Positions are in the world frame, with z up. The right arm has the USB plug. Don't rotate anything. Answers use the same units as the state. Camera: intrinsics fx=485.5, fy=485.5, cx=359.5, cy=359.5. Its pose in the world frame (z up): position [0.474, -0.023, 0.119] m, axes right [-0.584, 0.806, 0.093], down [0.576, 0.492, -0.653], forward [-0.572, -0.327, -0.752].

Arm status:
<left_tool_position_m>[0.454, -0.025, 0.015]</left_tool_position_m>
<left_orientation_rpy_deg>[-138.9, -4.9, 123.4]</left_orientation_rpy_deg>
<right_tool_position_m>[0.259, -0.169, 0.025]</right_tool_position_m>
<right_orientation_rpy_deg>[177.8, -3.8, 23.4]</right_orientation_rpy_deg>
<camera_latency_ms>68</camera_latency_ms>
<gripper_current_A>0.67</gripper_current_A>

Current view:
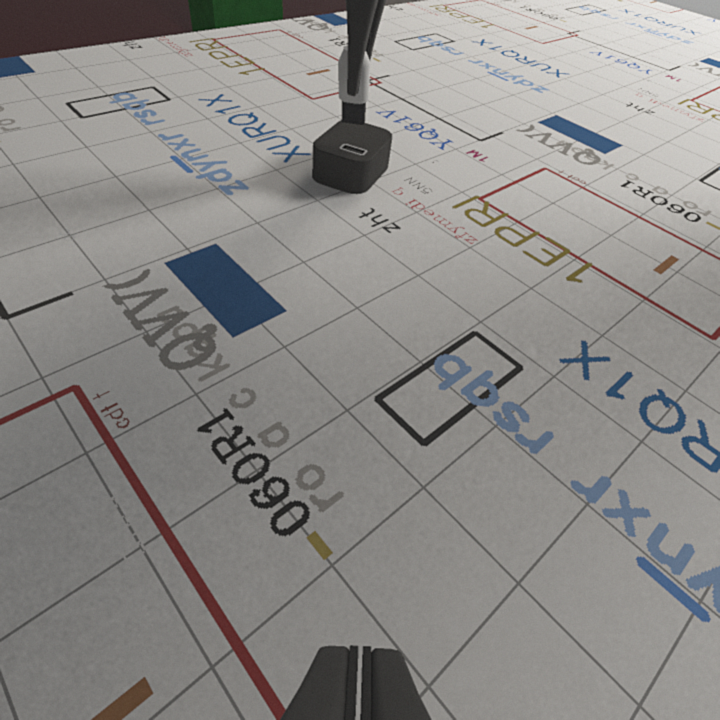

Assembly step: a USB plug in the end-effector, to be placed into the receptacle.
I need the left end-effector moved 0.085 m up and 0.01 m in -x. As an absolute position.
[0.444, -0.025, 0.100]

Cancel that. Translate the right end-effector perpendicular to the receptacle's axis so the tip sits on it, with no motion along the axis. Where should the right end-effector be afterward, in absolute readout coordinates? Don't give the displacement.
[0.265, -0.164, 0.025]
